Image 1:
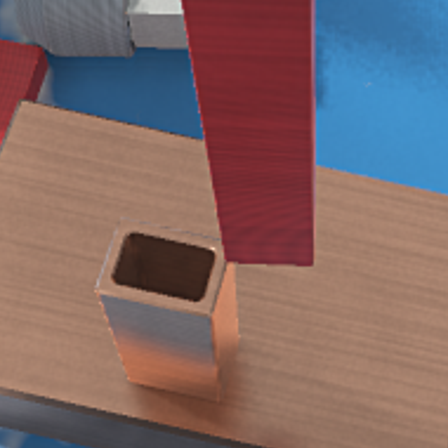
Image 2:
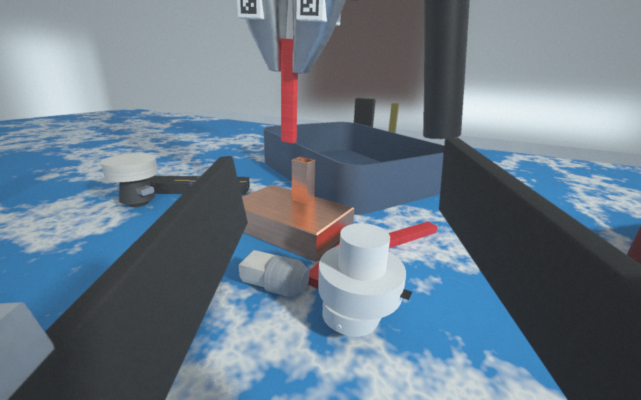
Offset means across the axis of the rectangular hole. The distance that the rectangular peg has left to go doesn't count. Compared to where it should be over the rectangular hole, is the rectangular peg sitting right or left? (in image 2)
left

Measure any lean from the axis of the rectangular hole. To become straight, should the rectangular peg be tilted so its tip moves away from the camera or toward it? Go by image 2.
It should be tilted so its tip moves toward the camera.

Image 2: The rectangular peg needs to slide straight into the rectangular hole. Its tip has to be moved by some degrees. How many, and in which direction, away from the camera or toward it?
3 degrees, toward the camera.

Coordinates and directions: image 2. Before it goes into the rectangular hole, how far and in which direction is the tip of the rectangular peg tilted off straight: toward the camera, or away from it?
3° away from the camera

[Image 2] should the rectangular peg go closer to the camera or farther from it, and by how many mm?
closer to the camera, 8.1 mm

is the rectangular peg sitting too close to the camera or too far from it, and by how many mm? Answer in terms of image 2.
too far from the camera, 8.1 mm
